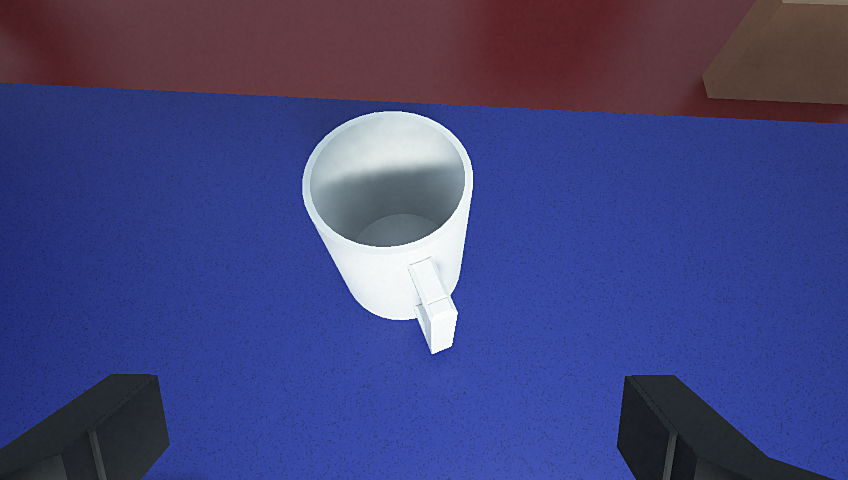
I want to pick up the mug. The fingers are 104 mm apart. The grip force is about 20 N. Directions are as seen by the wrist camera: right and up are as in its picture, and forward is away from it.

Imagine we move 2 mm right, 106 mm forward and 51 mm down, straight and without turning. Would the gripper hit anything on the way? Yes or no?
No

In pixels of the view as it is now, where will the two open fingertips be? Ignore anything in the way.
(304, 428) and (522, 429)

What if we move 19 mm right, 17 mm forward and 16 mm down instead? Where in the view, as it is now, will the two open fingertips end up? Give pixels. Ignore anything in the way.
(273, 443) and (663, 445)

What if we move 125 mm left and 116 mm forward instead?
(55, 318) and (261, 317)

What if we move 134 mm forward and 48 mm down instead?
(314, 399) and (505, 399)

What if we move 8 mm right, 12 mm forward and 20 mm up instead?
(222, 316) and (628, 315)

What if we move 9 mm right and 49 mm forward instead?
(276, 353) and (578, 353)

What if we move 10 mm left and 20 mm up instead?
(123, 322) and (577, 321)

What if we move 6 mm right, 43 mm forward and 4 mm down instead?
(263, 371) and (578, 371)
